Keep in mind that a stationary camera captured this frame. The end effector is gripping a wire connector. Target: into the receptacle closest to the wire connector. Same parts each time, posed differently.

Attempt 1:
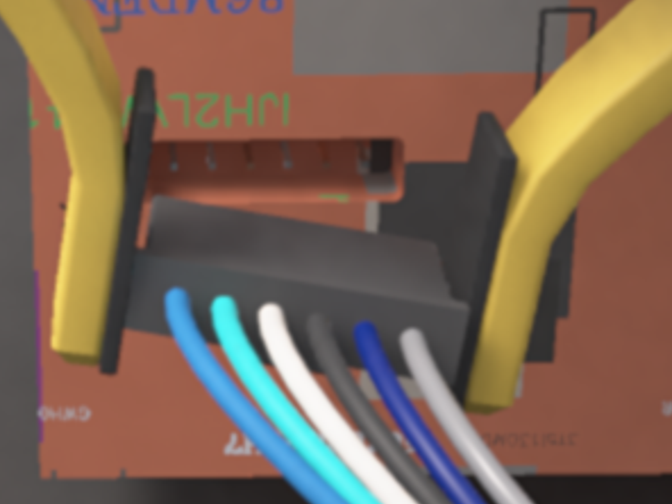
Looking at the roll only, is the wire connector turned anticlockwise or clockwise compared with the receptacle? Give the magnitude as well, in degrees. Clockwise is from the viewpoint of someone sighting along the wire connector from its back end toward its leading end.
Clockwise, 10°
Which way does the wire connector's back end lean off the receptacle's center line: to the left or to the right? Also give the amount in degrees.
Left, 2°
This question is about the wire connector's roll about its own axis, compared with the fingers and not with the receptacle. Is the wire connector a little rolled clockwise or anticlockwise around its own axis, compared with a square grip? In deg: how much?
Clockwise, 1°
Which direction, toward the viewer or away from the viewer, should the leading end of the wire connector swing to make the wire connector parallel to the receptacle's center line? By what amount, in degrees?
Toward, 7°
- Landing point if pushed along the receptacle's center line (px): x=271, y=168

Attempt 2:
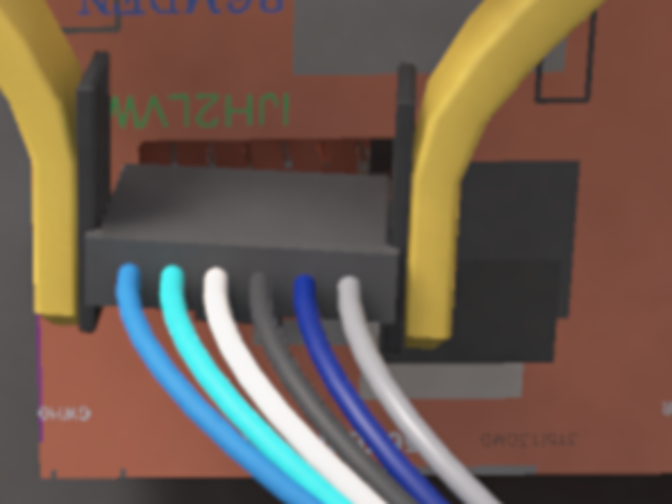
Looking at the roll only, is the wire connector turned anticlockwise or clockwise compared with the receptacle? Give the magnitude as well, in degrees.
Clockwise, 1°
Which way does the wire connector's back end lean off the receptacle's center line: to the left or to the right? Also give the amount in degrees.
Left, 8°
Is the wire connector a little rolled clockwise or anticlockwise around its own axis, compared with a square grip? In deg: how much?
0°
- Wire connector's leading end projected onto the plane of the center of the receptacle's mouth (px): x=249, y=169

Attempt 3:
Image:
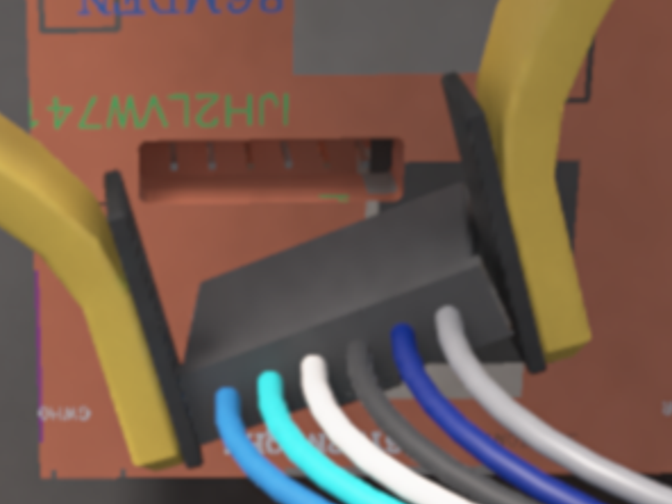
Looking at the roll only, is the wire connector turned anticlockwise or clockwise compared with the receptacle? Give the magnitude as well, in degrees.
Anticlockwise, 25°
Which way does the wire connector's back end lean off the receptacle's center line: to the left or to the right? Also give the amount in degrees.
Left, 8°
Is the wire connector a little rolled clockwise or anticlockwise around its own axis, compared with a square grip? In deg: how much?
Anticlockwise, 10°
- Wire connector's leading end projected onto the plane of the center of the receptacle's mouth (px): x=317, y=170

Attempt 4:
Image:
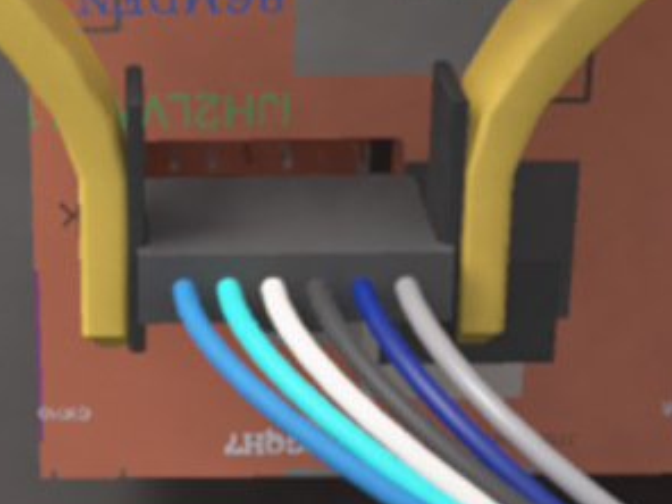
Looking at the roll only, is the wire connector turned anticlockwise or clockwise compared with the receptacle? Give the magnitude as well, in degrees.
0°
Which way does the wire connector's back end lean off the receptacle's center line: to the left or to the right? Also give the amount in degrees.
0°
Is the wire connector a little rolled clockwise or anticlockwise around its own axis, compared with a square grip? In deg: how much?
0°
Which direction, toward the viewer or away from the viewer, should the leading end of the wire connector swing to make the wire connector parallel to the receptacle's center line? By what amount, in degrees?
0°
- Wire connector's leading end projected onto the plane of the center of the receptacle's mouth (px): x=270, y=170

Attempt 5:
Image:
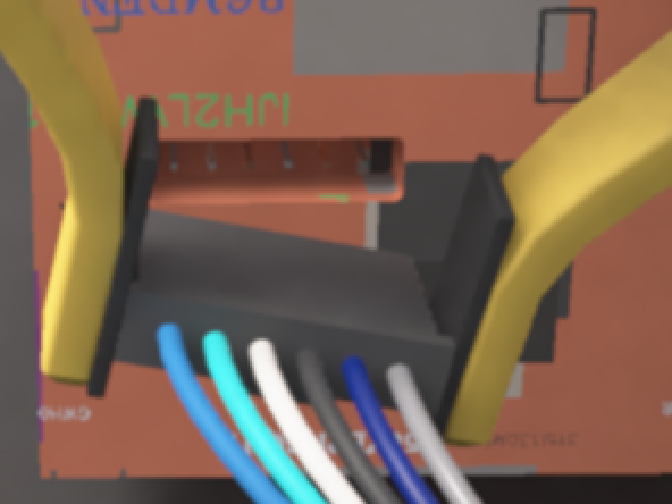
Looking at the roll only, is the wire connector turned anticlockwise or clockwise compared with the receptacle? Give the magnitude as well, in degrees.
Clockwise, 12°
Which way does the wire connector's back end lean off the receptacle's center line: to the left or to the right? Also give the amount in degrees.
0°
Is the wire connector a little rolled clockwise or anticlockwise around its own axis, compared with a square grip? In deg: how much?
0°
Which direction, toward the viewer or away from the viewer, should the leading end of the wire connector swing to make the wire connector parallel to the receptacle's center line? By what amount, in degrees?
0°
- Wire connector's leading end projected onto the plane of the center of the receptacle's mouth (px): x=252, y=181
